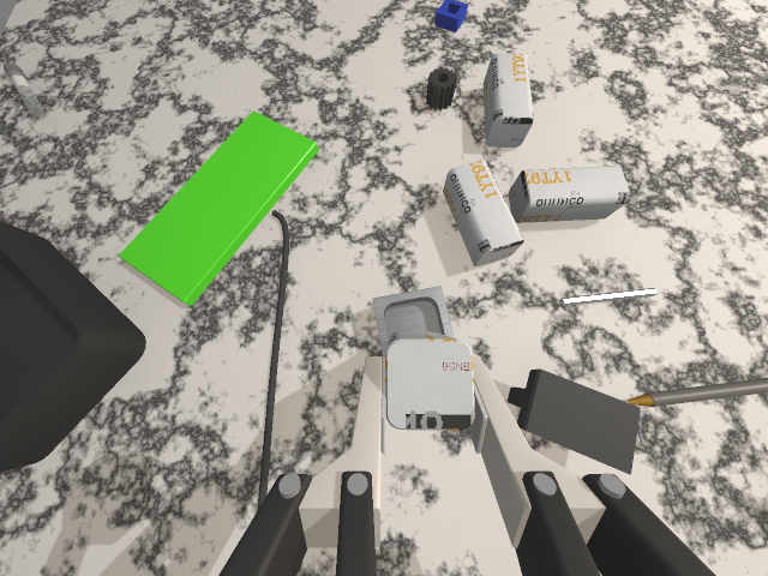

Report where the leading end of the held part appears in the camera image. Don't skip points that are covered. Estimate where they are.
(415, 358)

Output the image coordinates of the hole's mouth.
(414, 326)

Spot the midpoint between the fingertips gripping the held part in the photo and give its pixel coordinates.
(421, 372)

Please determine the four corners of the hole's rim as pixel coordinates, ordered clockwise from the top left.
(381, 304), (435, 294), (448, 349), (391, 359)

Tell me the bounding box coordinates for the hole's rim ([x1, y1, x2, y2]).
[381, 294, 448, 359]

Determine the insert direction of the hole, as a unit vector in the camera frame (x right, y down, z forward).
[0.04, 0.29, 0.96]

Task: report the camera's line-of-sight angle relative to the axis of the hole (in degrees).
10°

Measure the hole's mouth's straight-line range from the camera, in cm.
16.8 cm

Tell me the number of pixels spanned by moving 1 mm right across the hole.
1.7

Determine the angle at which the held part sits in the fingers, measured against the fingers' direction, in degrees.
31°

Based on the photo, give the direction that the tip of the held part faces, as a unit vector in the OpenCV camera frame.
[0.04, 0.12, 0.99]

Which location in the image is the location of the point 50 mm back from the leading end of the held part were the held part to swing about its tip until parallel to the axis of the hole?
(424, 352)

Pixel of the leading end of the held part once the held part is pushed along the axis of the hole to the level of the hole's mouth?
(414, 359)

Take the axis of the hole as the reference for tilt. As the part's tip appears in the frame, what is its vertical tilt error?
Tip tilted up

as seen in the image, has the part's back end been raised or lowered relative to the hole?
it's been lowered.

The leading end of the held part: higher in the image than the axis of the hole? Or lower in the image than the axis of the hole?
Lower

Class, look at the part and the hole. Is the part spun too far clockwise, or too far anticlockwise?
clockwise

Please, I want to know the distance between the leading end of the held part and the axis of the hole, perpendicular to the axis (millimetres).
18.5 mm
